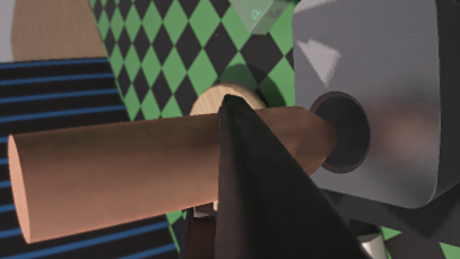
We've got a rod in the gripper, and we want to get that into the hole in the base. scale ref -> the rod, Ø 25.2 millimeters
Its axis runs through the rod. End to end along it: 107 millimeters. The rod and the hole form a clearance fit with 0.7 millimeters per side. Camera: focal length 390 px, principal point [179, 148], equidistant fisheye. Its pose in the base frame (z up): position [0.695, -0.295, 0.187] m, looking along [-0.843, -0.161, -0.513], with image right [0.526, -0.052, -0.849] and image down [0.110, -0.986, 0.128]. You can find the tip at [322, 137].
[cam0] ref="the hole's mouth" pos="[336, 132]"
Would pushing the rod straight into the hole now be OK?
No. Move the rod 1 mm toward the top of the picture and 7 mm to the near side. Then slide it straight in.
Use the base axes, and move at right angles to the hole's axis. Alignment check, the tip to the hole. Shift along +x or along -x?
+x
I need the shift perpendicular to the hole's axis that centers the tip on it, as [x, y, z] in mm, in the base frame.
[6.2, 2.3, 0.0]
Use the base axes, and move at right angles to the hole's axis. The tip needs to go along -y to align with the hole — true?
No
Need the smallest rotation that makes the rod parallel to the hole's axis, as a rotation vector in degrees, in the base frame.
[0, 0, 0]
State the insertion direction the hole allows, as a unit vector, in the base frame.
[0.00, 0.00, -1.00]
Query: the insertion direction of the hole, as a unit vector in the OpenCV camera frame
[0.85, -0.13, 0.51]
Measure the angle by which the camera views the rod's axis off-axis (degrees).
38
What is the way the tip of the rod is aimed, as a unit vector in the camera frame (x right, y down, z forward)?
[0.85, -0.13, 0.51]
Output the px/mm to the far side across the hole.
2.2
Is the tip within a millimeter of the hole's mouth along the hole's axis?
Yes
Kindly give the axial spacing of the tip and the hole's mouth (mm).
0
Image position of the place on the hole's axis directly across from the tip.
[336, 132]
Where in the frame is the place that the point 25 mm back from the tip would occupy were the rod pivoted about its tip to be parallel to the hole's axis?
[277, 145]
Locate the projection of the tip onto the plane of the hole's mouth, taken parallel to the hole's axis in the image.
[323, 137]
